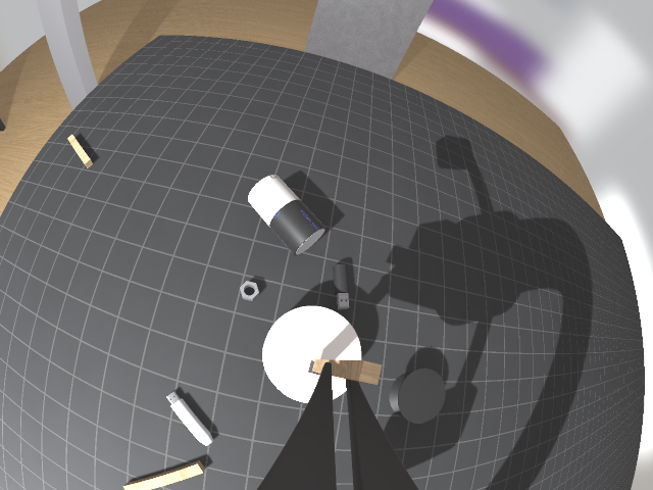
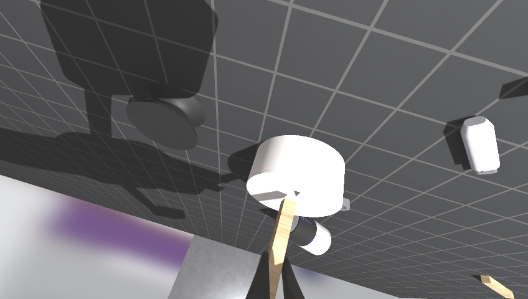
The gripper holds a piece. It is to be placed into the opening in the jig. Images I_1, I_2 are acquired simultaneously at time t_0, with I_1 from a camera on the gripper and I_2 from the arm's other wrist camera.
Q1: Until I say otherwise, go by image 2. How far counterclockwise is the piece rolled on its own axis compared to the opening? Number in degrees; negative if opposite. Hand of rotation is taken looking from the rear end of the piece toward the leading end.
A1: 0

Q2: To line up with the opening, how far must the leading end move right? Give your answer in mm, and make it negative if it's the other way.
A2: 1.0

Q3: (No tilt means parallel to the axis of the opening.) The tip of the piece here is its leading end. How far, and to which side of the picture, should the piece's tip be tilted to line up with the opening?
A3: 2° to the left

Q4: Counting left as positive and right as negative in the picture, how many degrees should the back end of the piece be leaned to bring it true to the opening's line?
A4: -2°

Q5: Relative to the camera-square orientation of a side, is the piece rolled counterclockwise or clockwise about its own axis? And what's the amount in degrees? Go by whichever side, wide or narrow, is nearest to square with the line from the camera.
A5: Unclear from this view: somewhere between 44° clockwise and 6° clockwise. A closer look or another angle would help.

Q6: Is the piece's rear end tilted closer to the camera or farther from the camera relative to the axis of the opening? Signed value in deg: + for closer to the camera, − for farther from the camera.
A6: 2
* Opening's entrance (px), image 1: (315, 367)
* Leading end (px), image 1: (319, 366)
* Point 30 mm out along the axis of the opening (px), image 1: (327, 368)
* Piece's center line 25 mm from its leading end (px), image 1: (332, 368)
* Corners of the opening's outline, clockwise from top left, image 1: (311, 359), (323, 363), (320, 375), (307, 372)
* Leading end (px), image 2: (288, 201)
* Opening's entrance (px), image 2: (292, 192)
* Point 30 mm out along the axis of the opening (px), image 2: (282, 239)
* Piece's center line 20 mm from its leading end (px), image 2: (281, 232)
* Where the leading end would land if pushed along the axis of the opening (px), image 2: (290, 192)
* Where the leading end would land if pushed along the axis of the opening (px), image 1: (317, 366)
